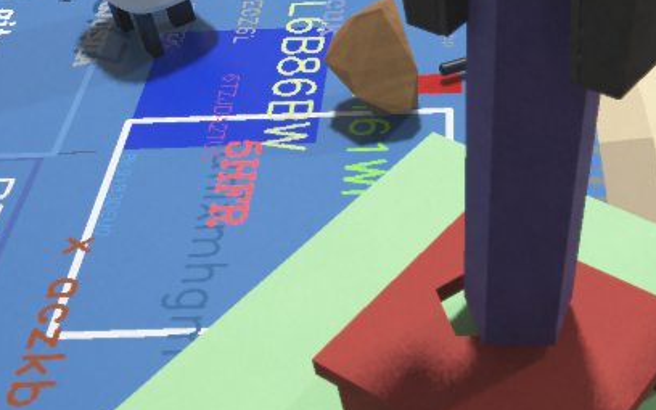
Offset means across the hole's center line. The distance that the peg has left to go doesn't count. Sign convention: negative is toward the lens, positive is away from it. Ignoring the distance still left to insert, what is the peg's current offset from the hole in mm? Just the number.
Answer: -5.3
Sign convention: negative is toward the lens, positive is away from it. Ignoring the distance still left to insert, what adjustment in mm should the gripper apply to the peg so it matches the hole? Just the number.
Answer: 5.3
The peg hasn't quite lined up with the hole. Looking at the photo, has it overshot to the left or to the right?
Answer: It has overshot to the right.
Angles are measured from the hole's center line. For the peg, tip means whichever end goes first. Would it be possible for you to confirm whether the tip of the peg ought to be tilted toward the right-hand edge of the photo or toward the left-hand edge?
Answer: It ought to be tilted toward the right-hand edge.
